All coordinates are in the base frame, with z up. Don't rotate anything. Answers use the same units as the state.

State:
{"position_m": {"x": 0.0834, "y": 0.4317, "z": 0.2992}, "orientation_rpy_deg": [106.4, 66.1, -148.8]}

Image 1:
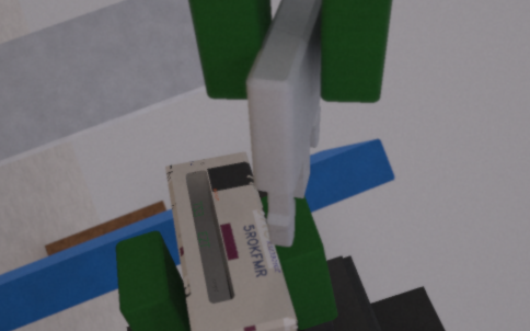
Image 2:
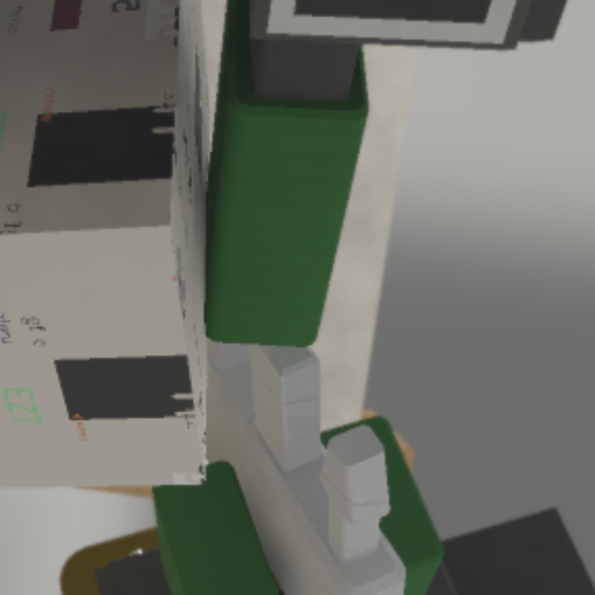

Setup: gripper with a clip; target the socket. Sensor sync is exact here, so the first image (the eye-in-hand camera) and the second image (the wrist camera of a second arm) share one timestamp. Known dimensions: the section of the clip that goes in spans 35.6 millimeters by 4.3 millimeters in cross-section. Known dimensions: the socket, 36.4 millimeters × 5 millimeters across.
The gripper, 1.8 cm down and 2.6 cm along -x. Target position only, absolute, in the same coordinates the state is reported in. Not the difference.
{"x": 0.0574, "y": 0.4317, "z": 0.2812}
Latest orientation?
[106.4, 66.1, -148.8]
